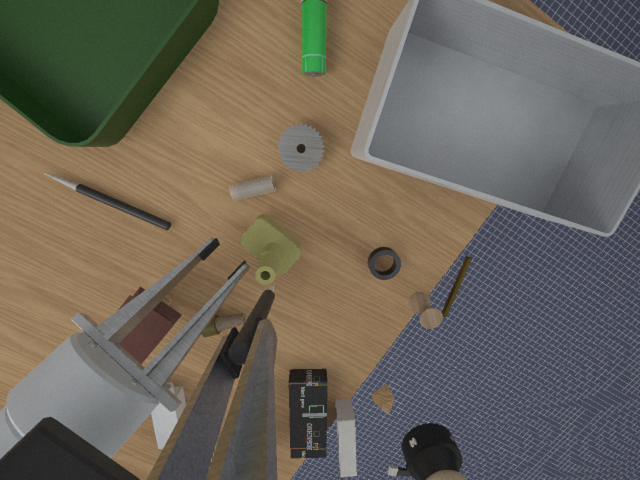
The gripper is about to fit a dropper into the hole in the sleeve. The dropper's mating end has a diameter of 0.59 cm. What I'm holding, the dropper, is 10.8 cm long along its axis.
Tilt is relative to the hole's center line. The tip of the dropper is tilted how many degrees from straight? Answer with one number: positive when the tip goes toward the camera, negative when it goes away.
-12°
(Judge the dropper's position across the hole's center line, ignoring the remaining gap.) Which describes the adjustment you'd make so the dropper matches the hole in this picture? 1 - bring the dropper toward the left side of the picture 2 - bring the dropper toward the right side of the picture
1
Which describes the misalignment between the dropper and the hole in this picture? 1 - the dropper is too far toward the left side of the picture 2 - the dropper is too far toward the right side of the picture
2
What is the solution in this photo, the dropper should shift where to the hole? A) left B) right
A
